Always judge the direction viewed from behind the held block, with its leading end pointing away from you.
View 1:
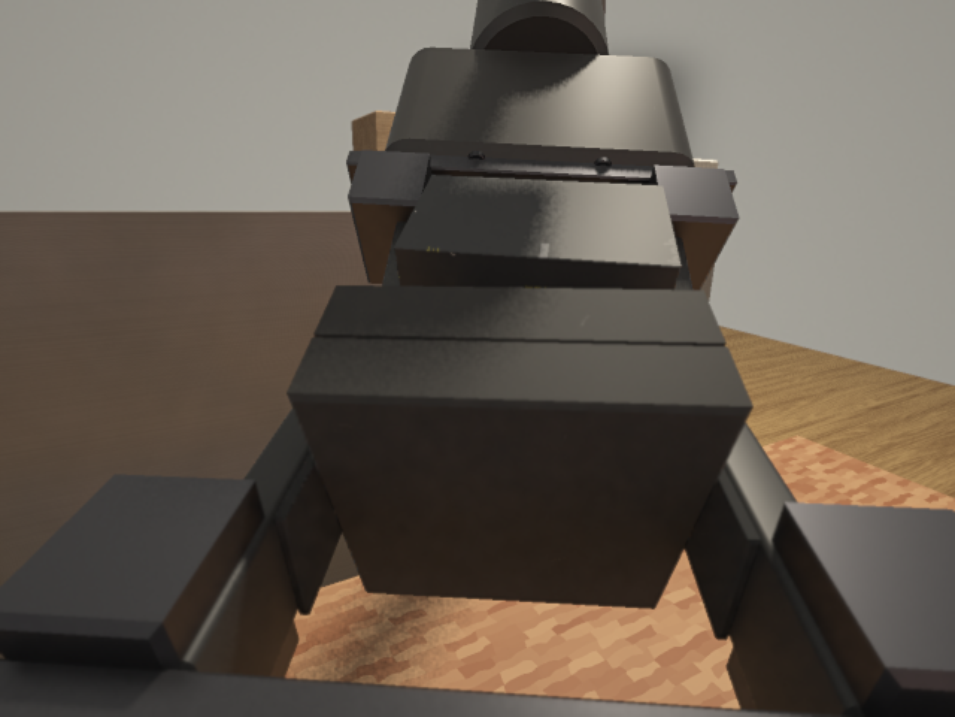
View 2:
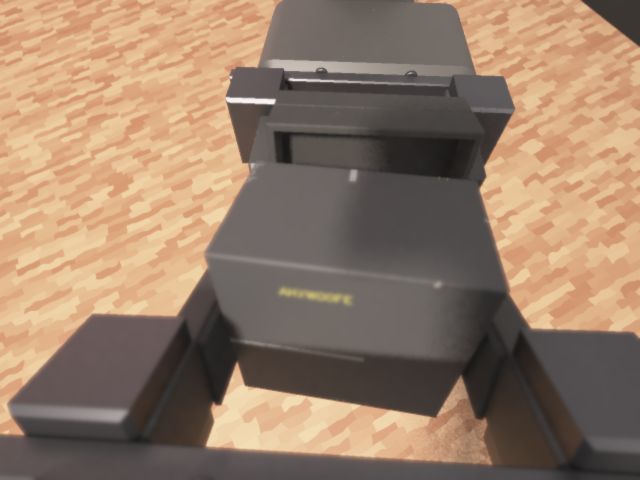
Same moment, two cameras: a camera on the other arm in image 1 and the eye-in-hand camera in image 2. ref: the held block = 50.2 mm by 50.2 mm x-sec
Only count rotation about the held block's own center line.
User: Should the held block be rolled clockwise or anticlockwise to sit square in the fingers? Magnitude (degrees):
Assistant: 2.7 degrees anticlockwise

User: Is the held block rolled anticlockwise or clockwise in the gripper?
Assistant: Clockwise
